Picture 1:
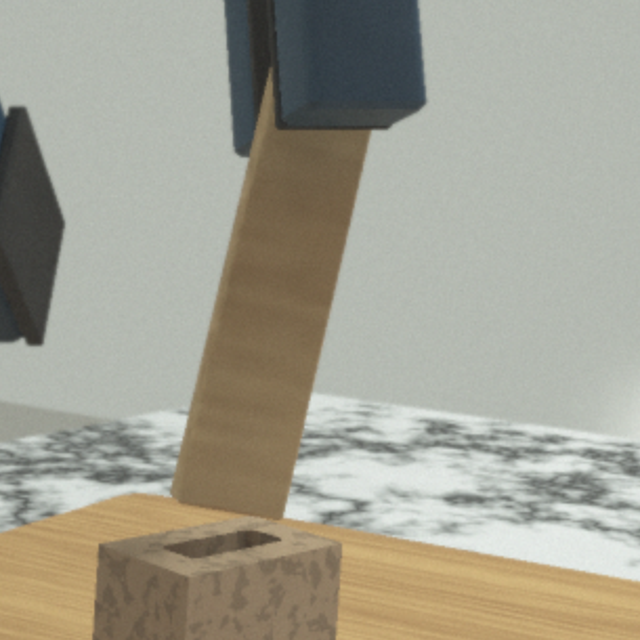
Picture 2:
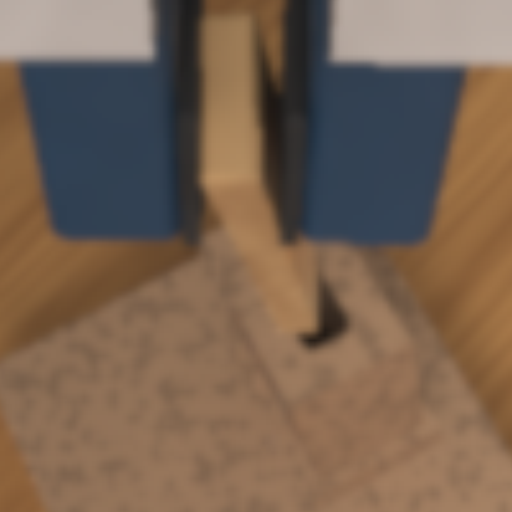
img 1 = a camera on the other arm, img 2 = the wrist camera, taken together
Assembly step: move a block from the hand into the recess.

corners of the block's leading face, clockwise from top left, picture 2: (280, 225), (310, 224), (314, 328), (282, 330)
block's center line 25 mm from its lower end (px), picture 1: (265, 340)
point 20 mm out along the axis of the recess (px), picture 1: (232, 405)
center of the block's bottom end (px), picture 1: (225, 509)
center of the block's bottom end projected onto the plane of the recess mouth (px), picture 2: (301, 290)
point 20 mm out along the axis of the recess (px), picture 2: (282, 232)
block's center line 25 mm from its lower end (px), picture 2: (280, 233)

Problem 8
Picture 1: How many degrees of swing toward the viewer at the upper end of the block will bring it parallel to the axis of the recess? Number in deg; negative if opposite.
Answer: 5

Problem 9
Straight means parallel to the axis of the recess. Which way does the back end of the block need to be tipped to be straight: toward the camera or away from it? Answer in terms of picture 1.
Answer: The back end needs to be tipped toward the camera.
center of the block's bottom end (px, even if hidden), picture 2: (296, 276)

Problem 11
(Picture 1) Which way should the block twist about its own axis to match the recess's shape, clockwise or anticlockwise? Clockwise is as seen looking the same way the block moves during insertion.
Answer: anticlockwise

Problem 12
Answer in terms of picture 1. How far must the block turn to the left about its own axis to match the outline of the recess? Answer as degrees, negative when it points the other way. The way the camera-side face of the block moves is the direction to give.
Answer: -27
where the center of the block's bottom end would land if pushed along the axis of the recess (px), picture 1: (223, 543)
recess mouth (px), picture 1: (223, 543)
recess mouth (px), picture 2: (301, 290)
